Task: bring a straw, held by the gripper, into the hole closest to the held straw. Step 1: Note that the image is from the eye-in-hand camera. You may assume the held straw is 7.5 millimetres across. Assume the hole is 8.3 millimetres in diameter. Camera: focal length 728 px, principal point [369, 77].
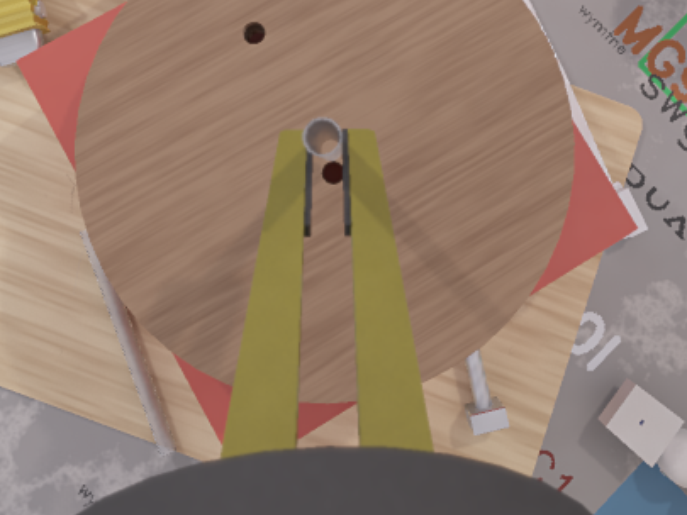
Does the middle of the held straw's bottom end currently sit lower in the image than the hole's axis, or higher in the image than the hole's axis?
higher

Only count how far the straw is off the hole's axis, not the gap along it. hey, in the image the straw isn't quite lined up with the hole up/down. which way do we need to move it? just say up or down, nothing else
down

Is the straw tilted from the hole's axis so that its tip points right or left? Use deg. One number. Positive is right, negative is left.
+1

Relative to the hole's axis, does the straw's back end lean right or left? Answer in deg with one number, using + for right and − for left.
-1

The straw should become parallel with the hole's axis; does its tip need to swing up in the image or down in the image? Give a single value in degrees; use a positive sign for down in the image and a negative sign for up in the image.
0

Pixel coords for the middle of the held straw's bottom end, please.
[331, 149]

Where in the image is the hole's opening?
[333, 172]

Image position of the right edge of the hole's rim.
[345, 172]

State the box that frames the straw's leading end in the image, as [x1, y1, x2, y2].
[319, 138, 342, 160]

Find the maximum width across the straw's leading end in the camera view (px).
22

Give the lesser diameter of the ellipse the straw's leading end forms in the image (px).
22

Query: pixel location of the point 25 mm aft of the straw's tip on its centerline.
[329, 147]

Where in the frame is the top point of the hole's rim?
[333, 161]

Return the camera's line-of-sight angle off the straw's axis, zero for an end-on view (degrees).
2

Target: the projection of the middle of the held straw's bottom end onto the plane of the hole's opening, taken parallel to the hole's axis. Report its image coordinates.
[331, 150]
